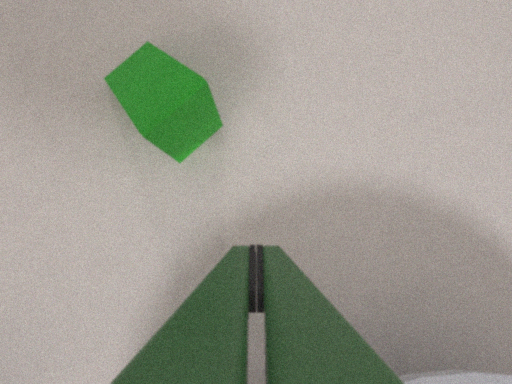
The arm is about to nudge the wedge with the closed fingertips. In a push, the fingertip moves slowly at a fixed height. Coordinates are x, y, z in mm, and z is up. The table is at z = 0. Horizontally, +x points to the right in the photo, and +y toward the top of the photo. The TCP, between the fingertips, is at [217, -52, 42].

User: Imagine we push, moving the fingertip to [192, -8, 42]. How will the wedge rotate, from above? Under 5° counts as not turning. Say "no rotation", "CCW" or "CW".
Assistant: no rotation
